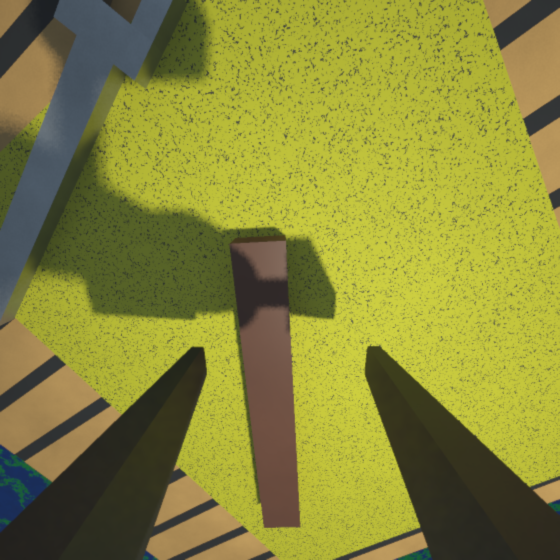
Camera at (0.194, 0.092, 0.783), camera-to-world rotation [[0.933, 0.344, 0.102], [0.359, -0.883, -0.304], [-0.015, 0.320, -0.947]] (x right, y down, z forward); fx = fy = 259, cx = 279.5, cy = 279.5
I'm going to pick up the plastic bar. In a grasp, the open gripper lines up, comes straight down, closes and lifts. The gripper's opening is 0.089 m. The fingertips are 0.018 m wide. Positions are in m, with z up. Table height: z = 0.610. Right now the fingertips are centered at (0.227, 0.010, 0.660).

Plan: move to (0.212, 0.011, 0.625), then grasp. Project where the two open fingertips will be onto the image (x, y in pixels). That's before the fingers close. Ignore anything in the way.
(200, 320) and (331, 320)

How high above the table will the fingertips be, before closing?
0.015 m

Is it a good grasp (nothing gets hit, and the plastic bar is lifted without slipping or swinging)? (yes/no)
yes
